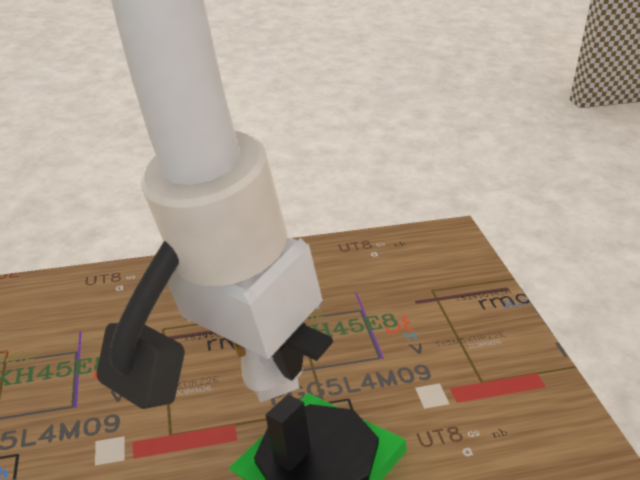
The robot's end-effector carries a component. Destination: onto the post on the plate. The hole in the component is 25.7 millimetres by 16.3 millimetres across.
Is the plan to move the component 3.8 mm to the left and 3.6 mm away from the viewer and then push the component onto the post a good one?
No. That move goes the wrong way. Tilt the component's rear end 3 degrees to the right and 3 degrees toward the viewer, pivoting on its leading end. Turn it 30 degrees anticlockwise, as seen from its rear end. Move the component 3.8 mm to the right and 3.6 mm away from the viewer. Then push it straight on.

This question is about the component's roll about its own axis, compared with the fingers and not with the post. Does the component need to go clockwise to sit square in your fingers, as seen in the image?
No

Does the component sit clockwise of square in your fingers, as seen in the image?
Yes

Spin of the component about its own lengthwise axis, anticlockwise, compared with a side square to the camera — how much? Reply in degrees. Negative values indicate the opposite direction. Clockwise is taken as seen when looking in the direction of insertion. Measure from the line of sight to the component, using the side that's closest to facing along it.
10

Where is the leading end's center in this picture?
(275, 387)

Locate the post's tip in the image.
(284, 408)

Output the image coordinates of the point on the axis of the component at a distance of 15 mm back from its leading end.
(272, 370)

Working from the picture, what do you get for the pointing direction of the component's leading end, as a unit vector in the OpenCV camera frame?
[0.15, 0.87, 0.47]

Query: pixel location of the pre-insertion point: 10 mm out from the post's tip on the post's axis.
(283, 398)

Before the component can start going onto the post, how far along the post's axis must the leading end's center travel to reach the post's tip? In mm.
24.4 mm

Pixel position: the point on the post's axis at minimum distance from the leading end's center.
(280, 383)

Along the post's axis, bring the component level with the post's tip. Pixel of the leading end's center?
(280, 412)
